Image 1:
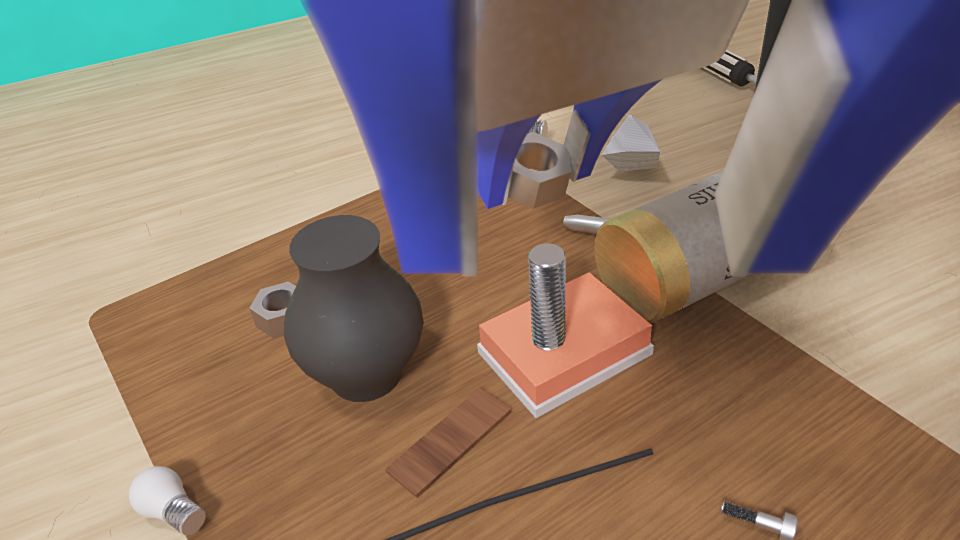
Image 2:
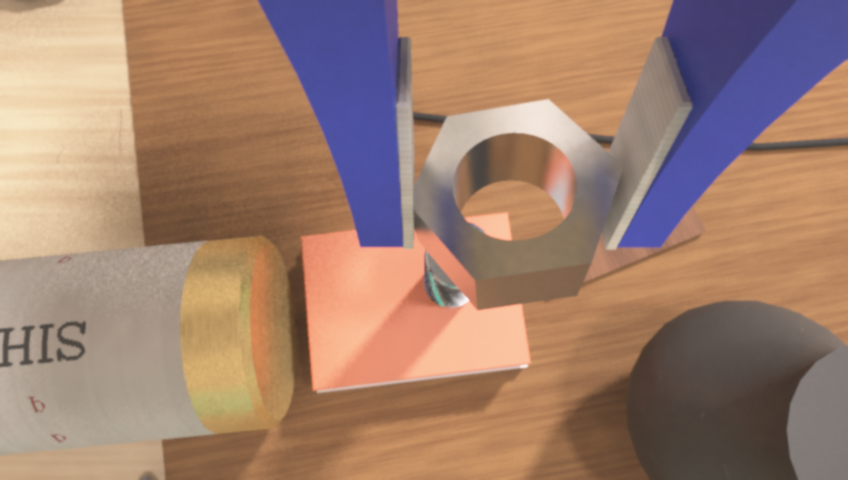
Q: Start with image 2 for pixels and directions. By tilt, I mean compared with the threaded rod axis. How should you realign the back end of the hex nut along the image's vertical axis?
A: Tilt it down
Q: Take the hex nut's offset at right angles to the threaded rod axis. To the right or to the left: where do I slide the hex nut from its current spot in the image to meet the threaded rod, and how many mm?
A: To the left, 6 mm
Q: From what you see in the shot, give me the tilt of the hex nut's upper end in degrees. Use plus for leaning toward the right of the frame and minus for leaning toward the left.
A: -6°
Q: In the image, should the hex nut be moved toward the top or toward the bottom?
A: Top
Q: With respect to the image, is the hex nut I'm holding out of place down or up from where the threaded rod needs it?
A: down
